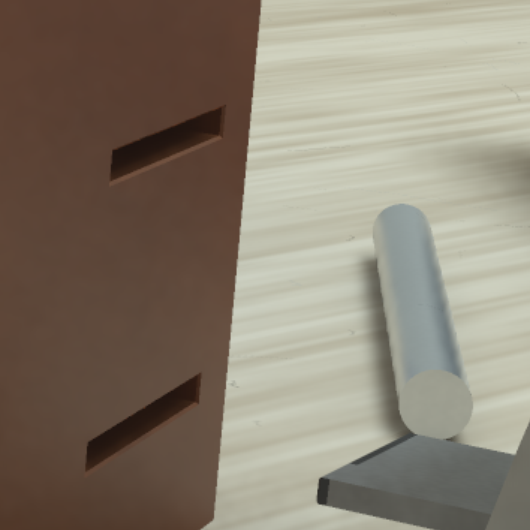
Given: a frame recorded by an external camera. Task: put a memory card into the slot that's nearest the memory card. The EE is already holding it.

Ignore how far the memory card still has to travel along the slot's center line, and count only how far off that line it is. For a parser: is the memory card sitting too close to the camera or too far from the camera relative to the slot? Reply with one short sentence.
It is too far from the camera.
